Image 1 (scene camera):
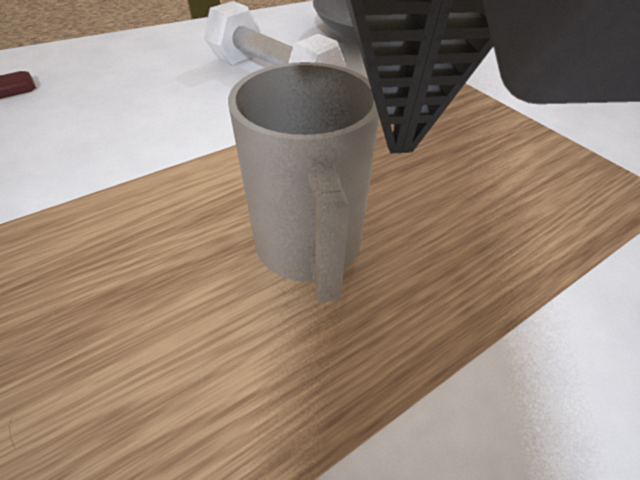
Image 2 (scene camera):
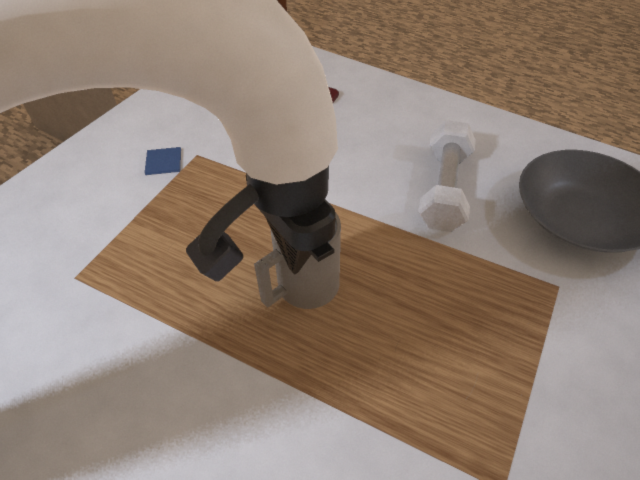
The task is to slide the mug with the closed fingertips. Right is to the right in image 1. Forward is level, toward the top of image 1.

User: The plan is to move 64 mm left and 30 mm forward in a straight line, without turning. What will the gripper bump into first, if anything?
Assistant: The mug
